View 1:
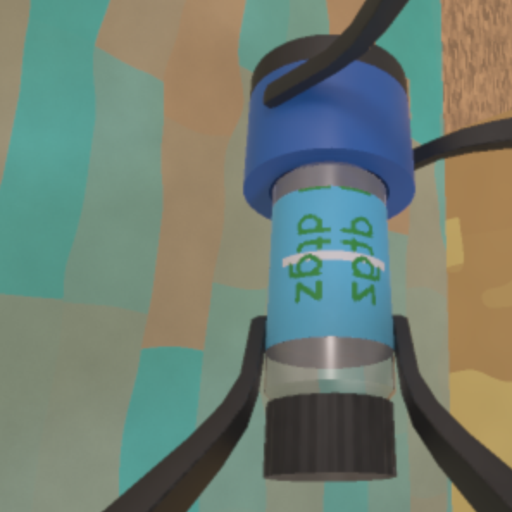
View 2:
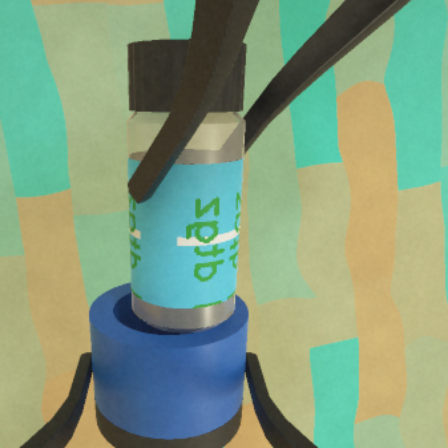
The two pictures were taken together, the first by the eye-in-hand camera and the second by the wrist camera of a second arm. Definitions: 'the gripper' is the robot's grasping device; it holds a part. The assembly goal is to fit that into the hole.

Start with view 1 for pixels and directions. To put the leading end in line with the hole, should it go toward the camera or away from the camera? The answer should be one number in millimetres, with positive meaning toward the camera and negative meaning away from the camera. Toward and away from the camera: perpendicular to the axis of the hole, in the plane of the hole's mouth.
-4.3
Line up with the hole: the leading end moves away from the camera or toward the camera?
away
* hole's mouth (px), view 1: (329, 194)
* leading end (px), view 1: (329, 185)
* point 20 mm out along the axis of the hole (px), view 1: (329, 278)
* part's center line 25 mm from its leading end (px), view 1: (329, 295)
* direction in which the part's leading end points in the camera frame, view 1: [-0.01, -0.87, 0.49]
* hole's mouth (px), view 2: (168, 307)
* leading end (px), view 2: (182, 312)
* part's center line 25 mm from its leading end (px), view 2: (184, 209)
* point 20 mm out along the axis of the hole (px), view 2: (168, 228)
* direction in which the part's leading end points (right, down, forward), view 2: [0.00, 0.93, 0.36]
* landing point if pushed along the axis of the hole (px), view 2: (182, 312)
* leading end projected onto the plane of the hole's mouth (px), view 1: (329, 185)
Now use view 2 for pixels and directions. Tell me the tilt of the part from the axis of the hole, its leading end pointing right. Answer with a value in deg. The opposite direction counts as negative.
0
